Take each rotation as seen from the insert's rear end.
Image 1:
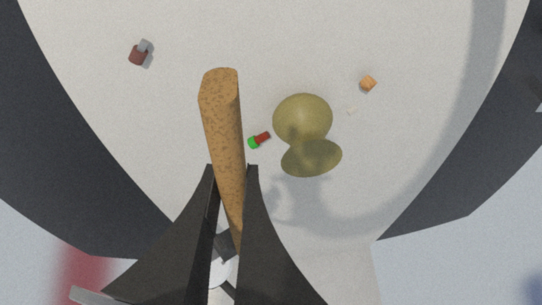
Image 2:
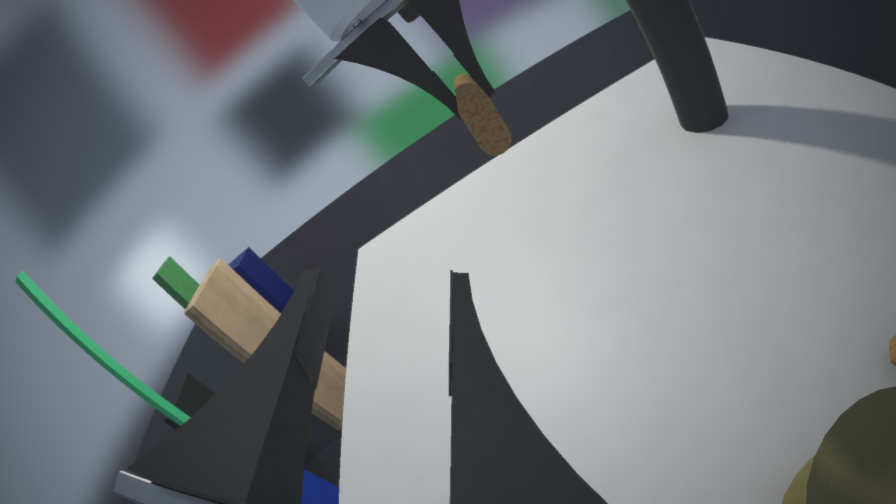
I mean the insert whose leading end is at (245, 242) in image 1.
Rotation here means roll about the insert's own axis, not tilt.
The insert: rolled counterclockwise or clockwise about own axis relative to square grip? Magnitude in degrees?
6° counterclockwise
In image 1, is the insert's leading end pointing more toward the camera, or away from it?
away
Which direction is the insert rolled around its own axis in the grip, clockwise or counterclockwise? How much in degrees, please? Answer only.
6° counterclockwise
